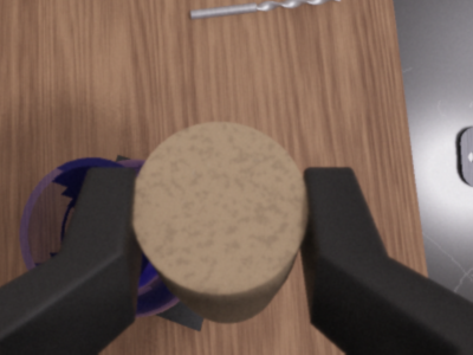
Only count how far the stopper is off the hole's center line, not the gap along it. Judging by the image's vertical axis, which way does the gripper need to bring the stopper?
Up
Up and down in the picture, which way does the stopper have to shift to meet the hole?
Up
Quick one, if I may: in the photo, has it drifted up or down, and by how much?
Down, 6.9 mm
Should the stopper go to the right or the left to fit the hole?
It should go to the left.
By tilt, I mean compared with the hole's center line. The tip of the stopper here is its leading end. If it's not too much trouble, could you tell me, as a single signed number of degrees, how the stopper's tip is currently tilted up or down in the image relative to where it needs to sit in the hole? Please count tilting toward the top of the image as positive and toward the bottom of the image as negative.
-17°
